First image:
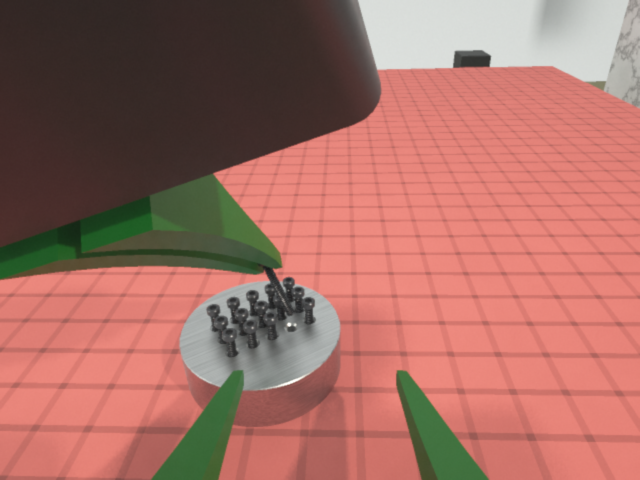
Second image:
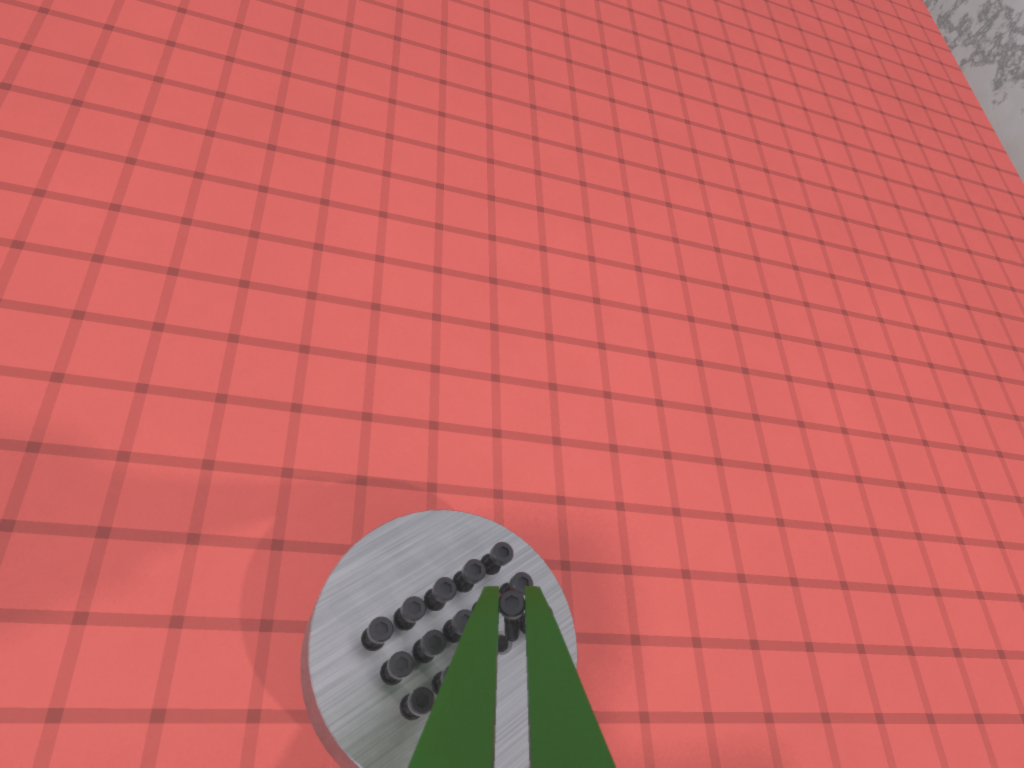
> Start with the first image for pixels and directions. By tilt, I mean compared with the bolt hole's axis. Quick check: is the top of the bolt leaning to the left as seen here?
Yes.
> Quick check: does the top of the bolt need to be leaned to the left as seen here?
No.
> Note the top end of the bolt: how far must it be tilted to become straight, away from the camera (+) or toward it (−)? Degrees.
-4°
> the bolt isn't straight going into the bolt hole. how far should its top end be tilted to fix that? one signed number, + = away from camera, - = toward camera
-4°
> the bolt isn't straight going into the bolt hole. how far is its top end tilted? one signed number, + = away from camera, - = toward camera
+4°
